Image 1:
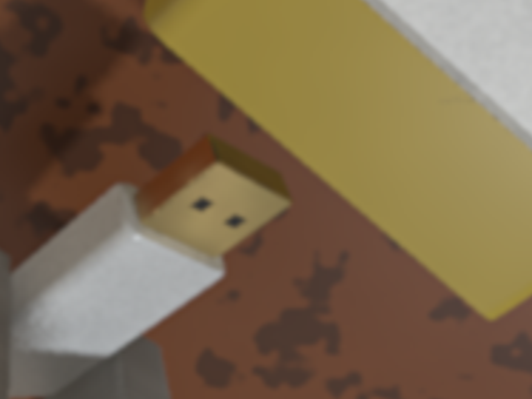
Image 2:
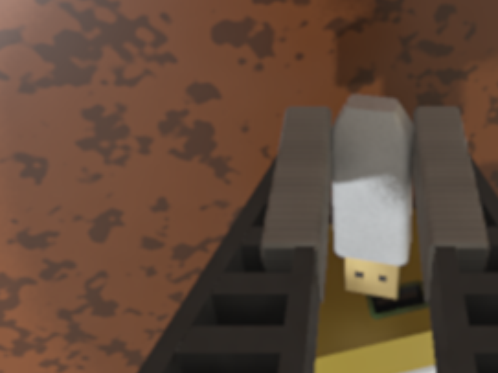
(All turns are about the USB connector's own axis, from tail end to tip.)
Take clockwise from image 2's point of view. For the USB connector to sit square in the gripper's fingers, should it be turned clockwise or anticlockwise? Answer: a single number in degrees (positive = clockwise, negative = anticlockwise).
-11
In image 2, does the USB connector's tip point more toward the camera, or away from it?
Away
